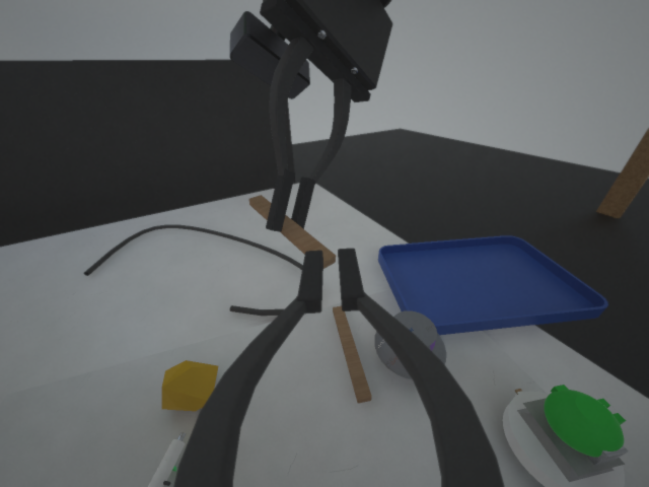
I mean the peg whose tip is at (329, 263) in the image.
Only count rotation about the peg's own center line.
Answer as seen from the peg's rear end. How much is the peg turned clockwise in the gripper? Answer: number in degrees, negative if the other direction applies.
31.0
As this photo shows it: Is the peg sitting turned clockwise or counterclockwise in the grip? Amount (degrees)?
counterclockwise, 31.0°
